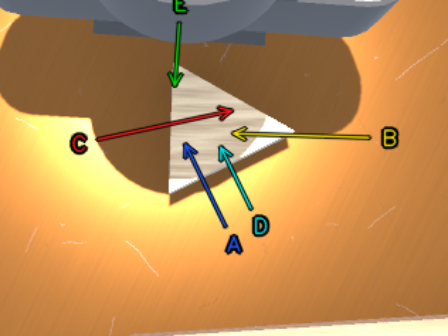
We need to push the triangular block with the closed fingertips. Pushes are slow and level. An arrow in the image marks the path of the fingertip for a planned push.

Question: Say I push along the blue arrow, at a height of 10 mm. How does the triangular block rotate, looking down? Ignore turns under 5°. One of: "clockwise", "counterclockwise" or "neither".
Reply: clockwise
